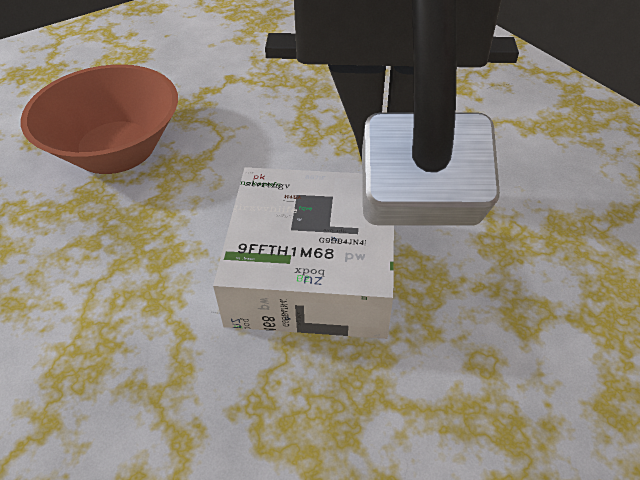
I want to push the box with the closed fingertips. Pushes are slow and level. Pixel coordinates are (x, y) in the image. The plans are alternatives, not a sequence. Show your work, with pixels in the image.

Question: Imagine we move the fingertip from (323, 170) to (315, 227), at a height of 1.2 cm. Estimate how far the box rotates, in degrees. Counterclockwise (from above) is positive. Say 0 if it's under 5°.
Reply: Center of mass: (312, 248)
The line of the push goes through the center of mass.
That leaves almost no lever to turn it.
Answer: 0

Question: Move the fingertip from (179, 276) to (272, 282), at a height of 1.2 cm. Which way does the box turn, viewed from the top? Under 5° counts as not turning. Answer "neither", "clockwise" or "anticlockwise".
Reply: Center of mass: (312, 248)
Looking along the push, its line passes 1.9 cm right of the center of mass.
Pushing on the right turns it counterclockwise.
Answer: anticlockwise

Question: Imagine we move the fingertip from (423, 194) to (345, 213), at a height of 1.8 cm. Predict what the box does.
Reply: Center of mass: (312, 248)
Looking along the push, its line passes 1.5 cm right of the center of mass.
Pushing on the right turns it counterclockwise.
Answer: It slides, and turns counterclockwise by about 15° (seen from above).

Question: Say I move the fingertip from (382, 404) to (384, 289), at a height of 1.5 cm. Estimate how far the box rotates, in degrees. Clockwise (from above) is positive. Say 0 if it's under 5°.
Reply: Center of mass: (312, 248)
Looking along the push, its line passes 3.6 cm right of the center of mass.
Pushing on the right turns it counterclockwise.
Answer: -16

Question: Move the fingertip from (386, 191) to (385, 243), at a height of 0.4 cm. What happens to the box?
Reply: Center of mass: (312, 248)
Looking along the push, its line passes 3.7 cm left of the center of mass.
Pushing on the left turns it clockwise.
Answer: It slides, and turns clockwise by about 20° (seen from above).

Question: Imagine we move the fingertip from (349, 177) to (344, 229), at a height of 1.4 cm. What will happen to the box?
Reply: Center of mass: (312, 248)
Looking along the push, its line passes 1.5 cm left of the center of mass.
Pushing on the left turns it clockwise.
Answer: It slides, and turns clockwise by about 10° (seen from above).
